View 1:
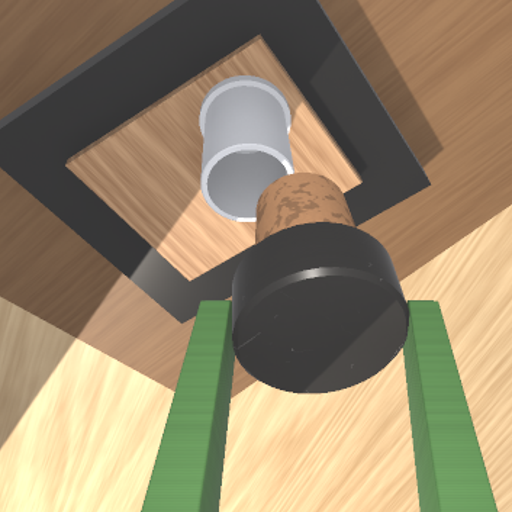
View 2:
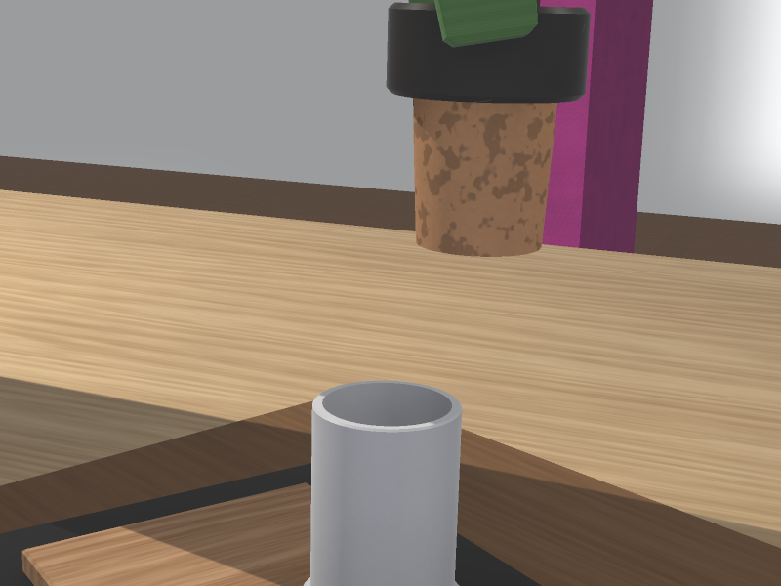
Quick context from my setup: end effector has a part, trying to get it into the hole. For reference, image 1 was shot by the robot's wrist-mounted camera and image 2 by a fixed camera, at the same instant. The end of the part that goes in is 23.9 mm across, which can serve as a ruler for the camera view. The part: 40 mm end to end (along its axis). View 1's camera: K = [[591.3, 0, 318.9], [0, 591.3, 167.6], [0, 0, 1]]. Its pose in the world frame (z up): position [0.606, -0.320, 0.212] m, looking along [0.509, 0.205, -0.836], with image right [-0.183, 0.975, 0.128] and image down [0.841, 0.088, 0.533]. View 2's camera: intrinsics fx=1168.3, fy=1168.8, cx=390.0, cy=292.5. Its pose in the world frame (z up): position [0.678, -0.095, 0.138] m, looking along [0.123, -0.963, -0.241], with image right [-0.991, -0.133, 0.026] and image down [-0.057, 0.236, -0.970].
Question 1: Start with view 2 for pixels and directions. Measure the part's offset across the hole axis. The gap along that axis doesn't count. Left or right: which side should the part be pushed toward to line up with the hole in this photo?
left
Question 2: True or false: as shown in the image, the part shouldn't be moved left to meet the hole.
False
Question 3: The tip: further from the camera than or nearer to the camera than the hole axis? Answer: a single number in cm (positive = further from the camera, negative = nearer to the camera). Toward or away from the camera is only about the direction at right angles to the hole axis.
-1.1
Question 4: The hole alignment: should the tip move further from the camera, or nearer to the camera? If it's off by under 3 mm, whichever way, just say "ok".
further
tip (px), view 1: (301, 210)
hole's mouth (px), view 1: (248, 185)
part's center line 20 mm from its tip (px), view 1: (310, 265)
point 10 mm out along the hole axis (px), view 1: (249, 204)
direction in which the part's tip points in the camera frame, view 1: [-0.13, -0.53, 0.84]
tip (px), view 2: (478, 243)
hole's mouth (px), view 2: (387, 403)
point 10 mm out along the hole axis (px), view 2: (388, 352)
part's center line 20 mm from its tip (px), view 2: (483, 127)
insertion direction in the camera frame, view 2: [-0.03, 0.97, 0.24]
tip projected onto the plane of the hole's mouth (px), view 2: (470, 427)
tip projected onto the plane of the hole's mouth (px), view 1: (289, 141)
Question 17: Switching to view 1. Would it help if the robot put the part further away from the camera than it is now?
Yes
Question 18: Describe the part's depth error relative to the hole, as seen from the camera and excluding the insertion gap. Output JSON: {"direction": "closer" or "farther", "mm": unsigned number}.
{"direction": "closer", "mm": 14}
